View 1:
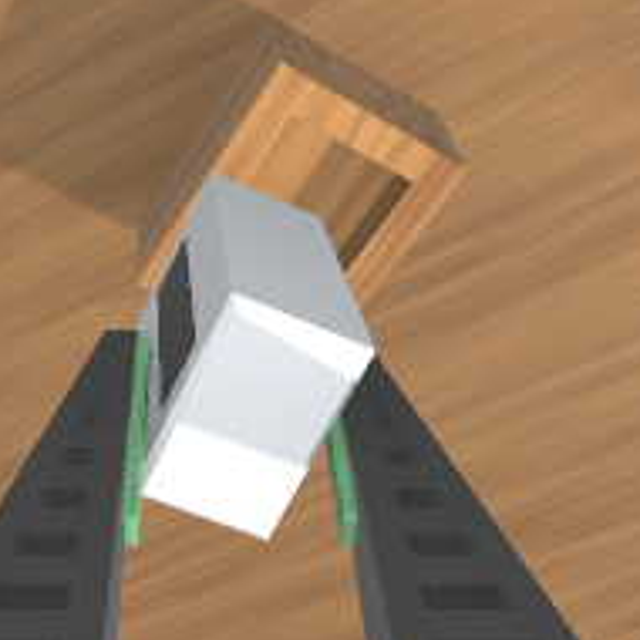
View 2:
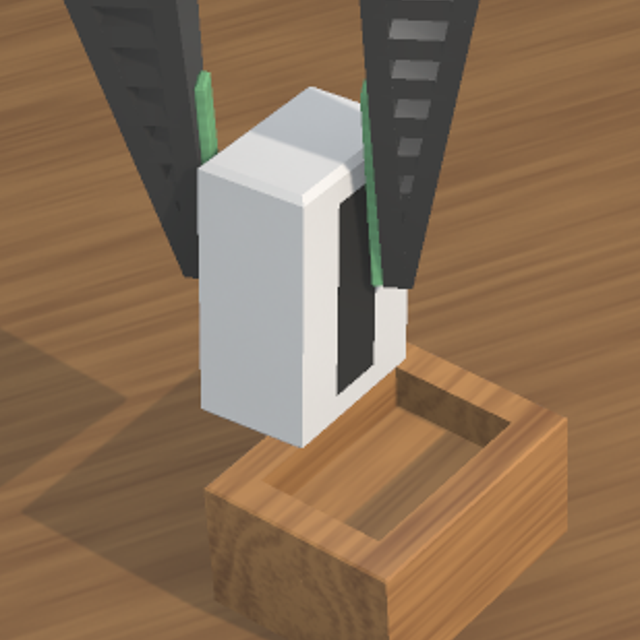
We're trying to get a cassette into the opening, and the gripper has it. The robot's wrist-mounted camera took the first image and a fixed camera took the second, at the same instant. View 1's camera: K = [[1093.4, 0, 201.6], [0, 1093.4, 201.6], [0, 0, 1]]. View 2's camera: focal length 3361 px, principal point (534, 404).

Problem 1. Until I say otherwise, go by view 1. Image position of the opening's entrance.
(297, 229)

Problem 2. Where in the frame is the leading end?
(224, 271)

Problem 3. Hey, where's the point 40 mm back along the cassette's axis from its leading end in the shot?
(249, 414)

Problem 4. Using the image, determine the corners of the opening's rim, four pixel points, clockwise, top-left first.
(293, 114), (414, 182), (300, 333), (185, 274)

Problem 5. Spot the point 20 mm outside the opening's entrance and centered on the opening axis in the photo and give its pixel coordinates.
(309, 295)

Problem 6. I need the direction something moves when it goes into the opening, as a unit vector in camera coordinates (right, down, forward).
[-0.01, -0.45, 0.89]

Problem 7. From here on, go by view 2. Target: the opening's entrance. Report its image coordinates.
(387, 451)

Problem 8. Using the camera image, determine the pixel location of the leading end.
(304, 388)

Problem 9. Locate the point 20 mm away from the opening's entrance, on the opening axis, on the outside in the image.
(382, 349)

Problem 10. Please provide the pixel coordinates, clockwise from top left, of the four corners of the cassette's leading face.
(211, 412), (308, 332), (395, 365), (300, 448)

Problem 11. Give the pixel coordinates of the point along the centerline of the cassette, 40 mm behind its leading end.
(306, 155)

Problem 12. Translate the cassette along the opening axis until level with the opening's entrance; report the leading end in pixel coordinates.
(308, 449)

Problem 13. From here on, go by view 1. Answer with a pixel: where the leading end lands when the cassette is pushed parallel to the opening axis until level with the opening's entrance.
(222, 233)

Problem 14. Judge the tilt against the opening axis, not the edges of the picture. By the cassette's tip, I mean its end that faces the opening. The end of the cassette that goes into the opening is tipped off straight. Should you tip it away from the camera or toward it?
toward

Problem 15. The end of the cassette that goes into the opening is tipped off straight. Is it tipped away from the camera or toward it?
away

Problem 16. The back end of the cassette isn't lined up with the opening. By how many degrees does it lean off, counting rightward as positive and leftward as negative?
+3°

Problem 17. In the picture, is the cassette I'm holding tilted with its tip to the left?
Yes

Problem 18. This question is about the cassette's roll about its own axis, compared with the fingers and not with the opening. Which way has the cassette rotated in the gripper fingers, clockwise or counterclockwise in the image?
Clockwise

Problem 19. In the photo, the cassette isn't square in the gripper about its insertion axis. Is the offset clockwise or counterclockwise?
Clockwise

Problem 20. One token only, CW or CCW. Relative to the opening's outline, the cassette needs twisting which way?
CW

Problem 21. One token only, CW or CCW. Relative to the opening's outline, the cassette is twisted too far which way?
CCW

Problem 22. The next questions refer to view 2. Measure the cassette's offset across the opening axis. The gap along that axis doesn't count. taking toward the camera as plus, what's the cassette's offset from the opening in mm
-1 mm

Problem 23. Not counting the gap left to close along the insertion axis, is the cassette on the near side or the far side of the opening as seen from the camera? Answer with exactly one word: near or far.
far

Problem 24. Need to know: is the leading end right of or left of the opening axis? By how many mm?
Left, 12 mm
